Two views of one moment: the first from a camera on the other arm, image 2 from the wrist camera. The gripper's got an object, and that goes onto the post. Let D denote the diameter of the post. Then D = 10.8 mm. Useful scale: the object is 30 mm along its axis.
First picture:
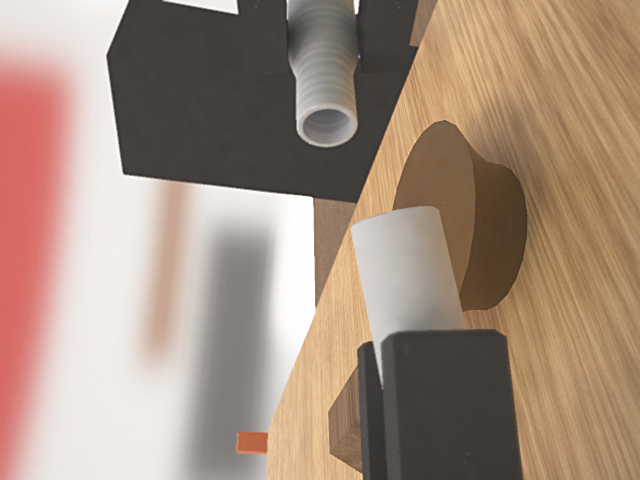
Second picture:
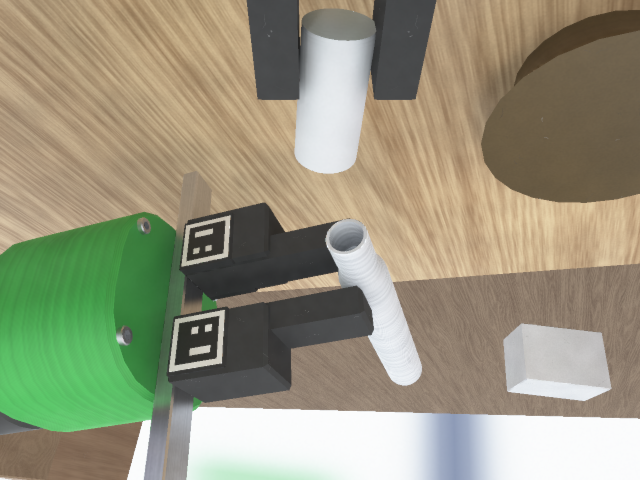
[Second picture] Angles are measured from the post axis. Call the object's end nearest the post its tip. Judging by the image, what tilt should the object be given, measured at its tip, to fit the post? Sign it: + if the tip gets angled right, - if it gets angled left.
23°
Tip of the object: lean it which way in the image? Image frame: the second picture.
Right
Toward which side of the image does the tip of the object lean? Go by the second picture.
Left
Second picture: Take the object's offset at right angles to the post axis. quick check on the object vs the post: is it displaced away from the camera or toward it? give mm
away from the camera, 10 mm
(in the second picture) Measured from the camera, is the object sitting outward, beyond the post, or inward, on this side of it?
Outward
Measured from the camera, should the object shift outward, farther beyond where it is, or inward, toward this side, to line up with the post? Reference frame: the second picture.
Inward
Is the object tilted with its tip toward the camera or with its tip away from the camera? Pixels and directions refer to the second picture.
It's tilted 5° with its tip toward the camera.
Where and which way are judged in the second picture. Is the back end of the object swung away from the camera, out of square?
Yes
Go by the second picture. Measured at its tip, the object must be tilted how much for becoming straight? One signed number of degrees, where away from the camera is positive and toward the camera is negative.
+5°
